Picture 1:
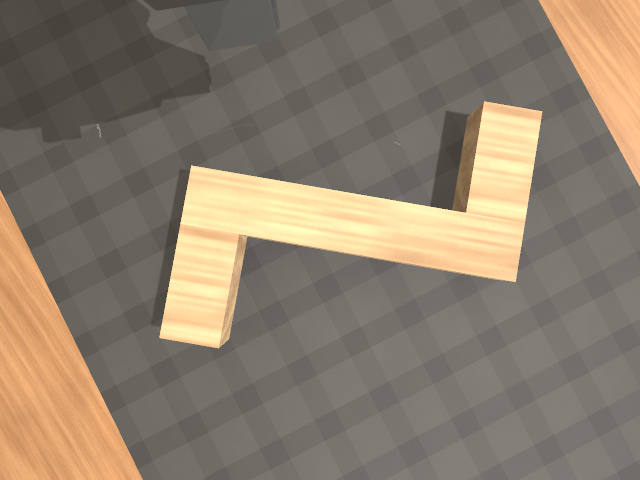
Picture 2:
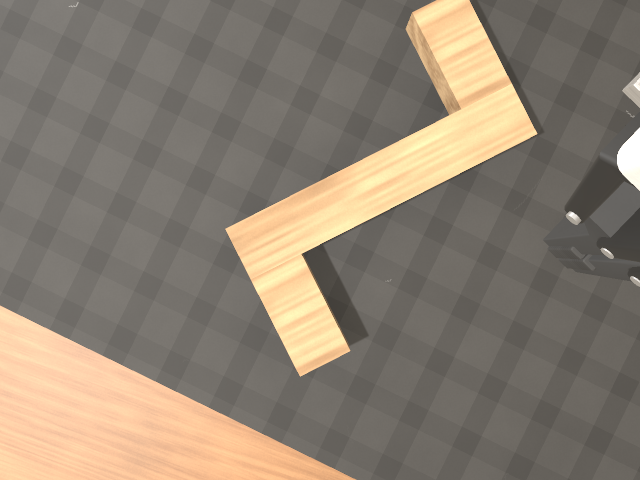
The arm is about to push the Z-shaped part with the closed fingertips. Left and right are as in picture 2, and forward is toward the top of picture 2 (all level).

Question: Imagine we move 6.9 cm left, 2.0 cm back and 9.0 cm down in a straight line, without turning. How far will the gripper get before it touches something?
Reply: About 10.9 cm
